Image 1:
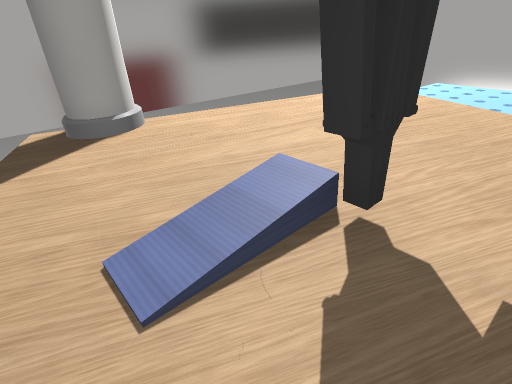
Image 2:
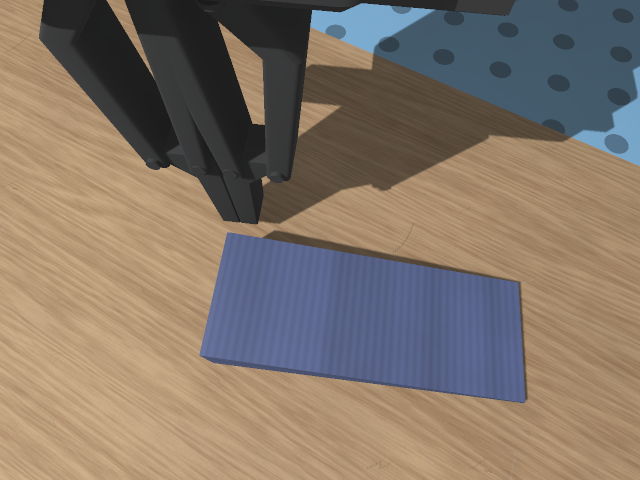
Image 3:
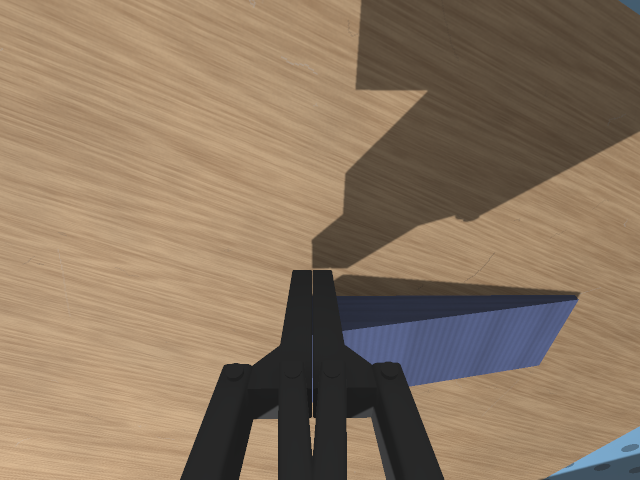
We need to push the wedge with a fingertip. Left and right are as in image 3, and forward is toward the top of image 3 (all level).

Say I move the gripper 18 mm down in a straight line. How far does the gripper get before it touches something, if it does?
About 12 mm
